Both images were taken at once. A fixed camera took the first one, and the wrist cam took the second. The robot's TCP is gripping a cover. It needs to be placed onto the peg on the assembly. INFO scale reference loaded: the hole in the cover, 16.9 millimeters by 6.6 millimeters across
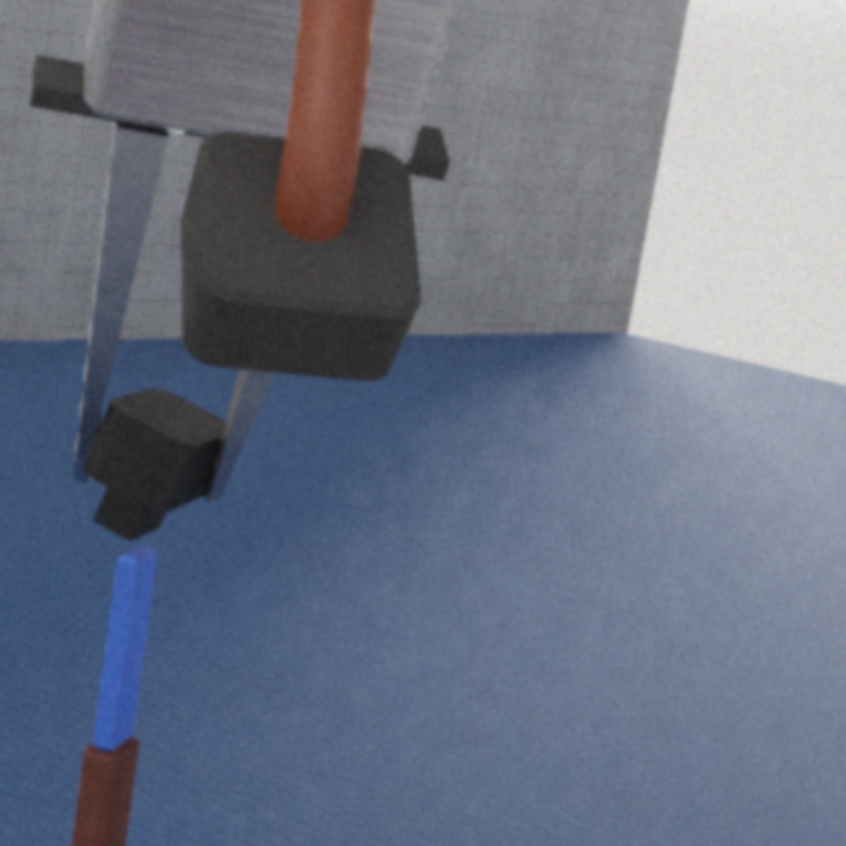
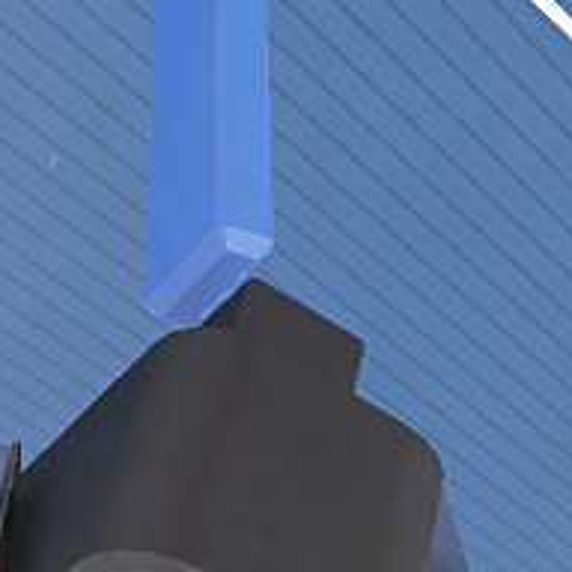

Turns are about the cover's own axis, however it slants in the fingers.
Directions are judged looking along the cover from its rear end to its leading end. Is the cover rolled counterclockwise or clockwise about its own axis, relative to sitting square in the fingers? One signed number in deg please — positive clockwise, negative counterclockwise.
28

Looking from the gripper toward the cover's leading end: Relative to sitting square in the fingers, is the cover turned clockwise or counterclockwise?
Clockwise

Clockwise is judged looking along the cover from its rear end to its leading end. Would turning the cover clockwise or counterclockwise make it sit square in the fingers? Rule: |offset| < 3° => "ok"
Counterclockwise

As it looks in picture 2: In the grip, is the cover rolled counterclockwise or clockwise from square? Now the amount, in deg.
Clockwise, 28°
